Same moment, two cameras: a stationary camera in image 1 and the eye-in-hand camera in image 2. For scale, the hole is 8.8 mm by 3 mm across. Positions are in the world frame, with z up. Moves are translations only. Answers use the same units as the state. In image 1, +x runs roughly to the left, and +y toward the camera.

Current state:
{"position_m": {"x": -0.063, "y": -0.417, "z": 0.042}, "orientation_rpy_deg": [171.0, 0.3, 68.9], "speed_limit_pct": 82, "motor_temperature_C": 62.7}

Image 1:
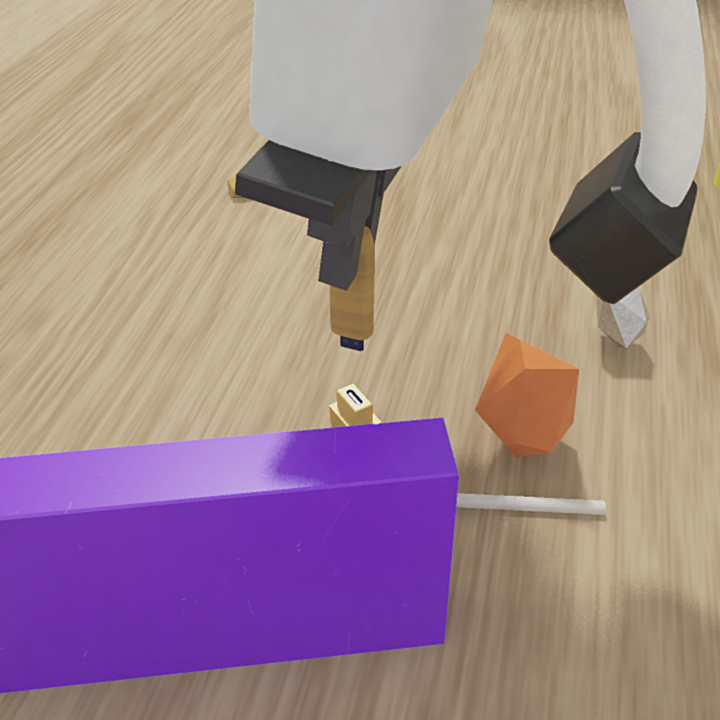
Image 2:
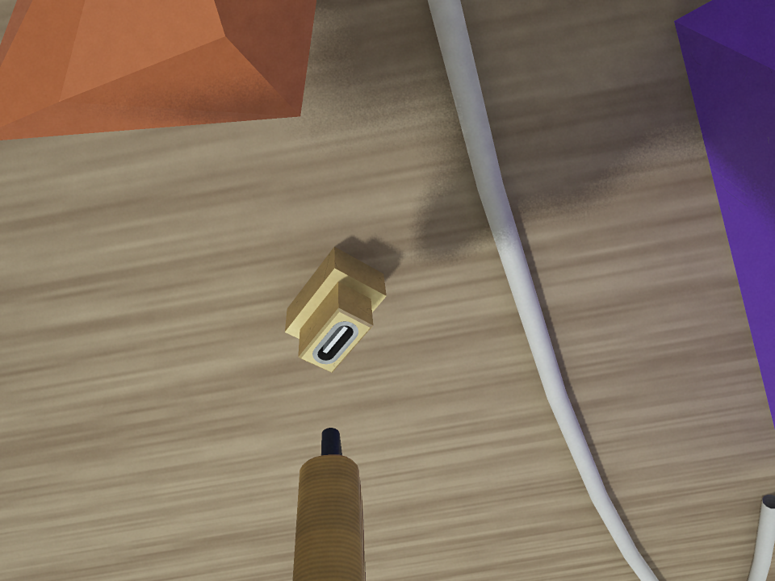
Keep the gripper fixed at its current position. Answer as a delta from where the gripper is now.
{"x": 0.000, "y": 0.000, "z": 0.000}

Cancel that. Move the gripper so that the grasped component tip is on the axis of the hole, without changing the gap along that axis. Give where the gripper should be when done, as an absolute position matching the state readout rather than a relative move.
{"x": -0.063, "y": -0.416, "z": 0.042}
